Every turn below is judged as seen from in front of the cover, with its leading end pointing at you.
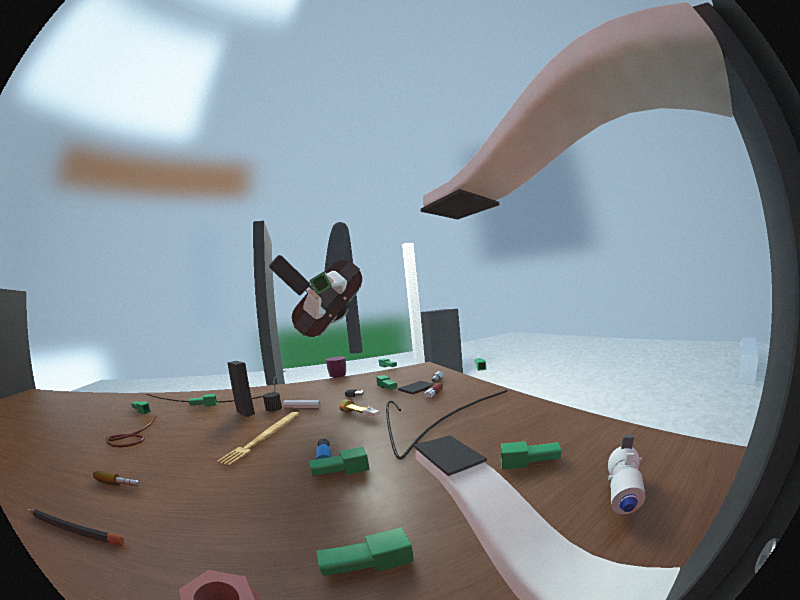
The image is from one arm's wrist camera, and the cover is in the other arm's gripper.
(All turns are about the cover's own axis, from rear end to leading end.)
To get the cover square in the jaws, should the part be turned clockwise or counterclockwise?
counterclockwise
